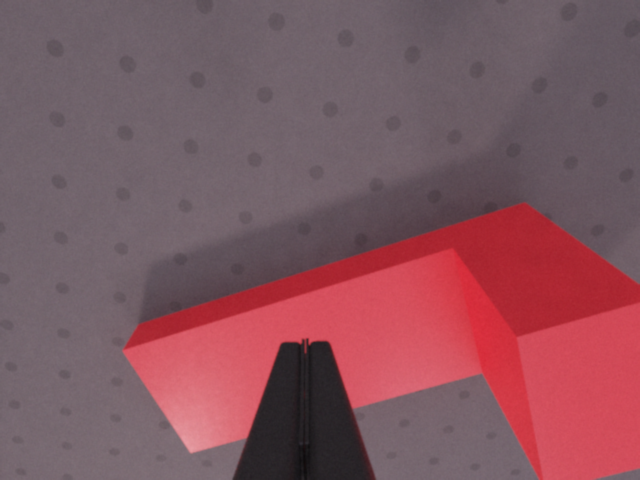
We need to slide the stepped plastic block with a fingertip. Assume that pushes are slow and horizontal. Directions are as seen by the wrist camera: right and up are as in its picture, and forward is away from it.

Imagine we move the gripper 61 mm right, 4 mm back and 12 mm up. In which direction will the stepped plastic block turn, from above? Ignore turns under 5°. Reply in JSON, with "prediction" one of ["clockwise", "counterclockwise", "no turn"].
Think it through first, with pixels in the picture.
The push goes from [305, 360] to [561, 313].
In the picture, it goes mostly right.
The center of mass is at [410, 339]. Projected to the push's height, it's at [430, 397].
The push's line passes above the center of mass.
Pushing right, above the center of mass, turns it clockwise.
Answer: {"prediction": "clockwise"}
